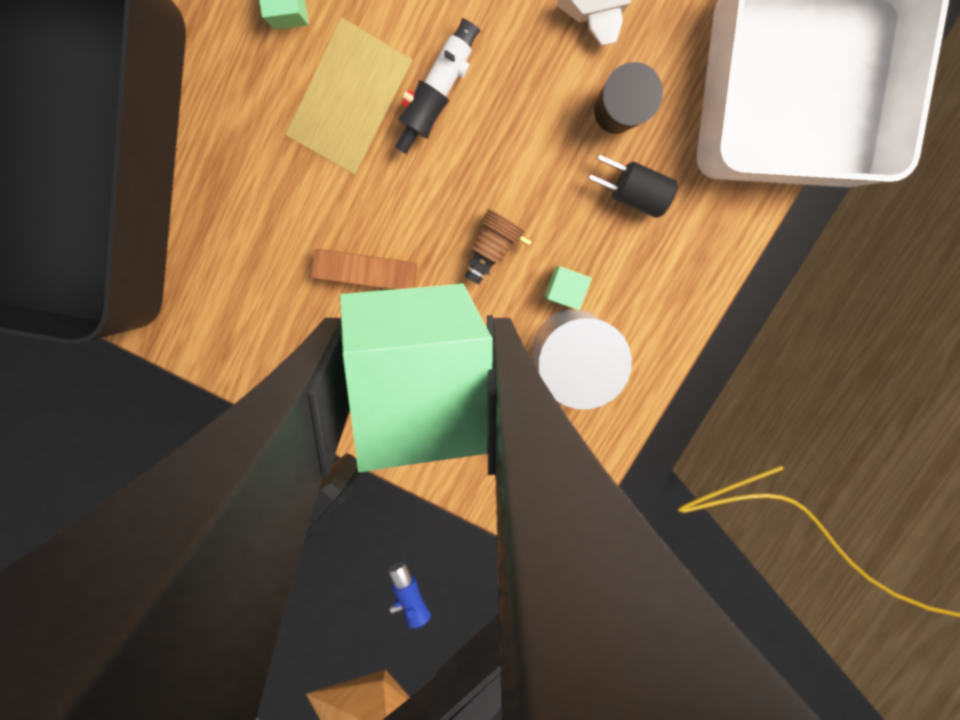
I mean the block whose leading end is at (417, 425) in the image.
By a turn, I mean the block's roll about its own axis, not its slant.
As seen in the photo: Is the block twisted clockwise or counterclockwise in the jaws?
Counterclockwise
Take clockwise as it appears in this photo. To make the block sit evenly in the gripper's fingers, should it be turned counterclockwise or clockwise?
Clockwise
